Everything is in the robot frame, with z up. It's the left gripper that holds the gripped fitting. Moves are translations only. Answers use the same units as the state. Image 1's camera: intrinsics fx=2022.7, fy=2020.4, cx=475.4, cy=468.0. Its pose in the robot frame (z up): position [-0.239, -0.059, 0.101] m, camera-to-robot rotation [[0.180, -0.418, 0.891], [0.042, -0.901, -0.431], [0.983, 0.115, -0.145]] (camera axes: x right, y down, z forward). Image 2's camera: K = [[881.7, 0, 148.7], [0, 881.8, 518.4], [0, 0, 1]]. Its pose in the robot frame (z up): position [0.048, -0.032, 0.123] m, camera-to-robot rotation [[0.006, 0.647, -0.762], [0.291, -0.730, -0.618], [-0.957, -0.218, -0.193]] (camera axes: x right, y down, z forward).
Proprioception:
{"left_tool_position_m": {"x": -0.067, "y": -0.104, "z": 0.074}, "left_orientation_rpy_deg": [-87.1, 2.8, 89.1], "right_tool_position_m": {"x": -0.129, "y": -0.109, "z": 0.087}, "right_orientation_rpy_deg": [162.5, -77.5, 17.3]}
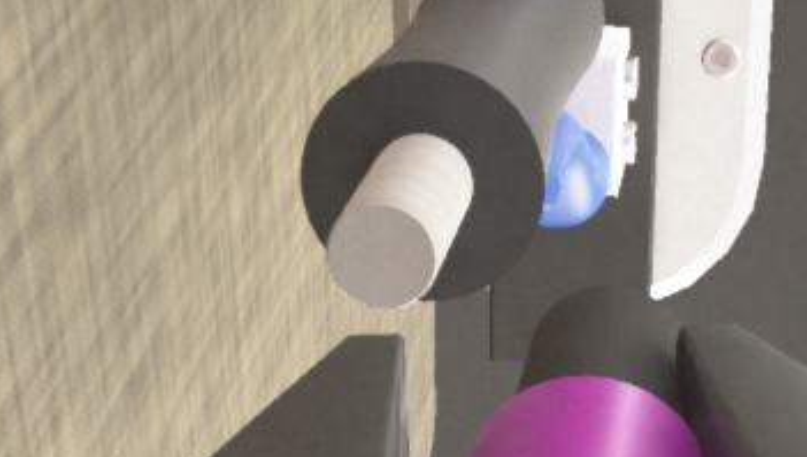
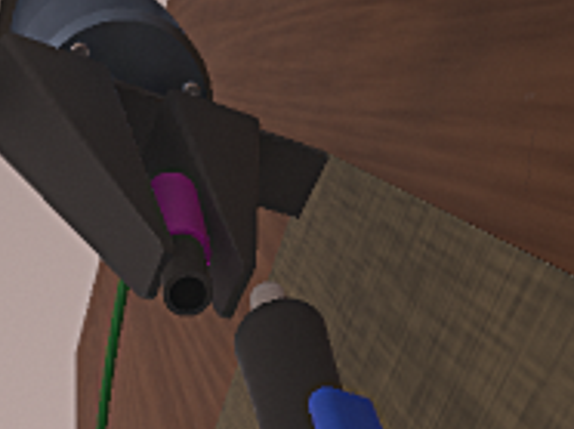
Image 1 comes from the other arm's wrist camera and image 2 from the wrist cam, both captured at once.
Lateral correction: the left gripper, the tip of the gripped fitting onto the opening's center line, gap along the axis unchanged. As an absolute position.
{"x": -0.066, "y": -0.109, "z": 0.089}
